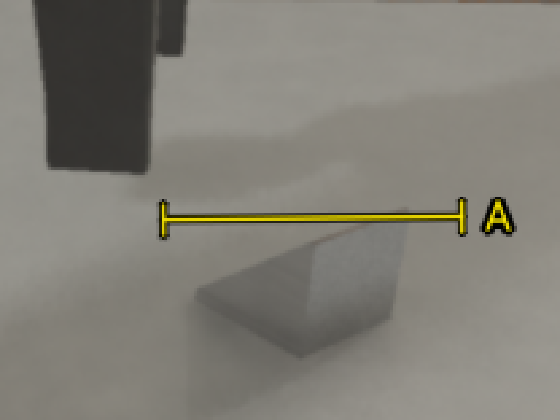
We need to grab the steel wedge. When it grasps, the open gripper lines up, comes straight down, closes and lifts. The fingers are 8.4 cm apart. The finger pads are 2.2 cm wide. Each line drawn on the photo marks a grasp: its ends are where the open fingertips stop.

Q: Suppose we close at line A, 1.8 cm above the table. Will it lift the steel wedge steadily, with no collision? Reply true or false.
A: false
